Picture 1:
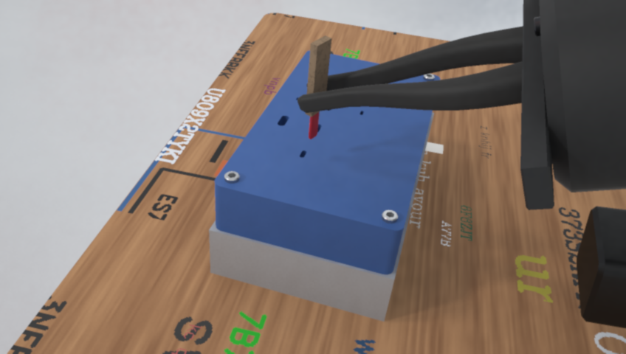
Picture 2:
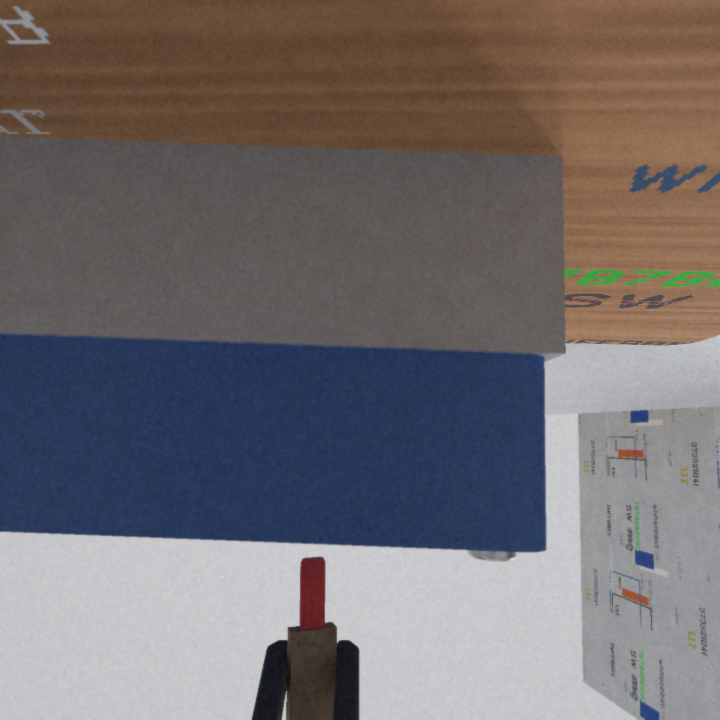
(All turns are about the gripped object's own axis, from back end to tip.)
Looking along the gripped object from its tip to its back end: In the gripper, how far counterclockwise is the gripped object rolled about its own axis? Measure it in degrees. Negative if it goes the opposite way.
21
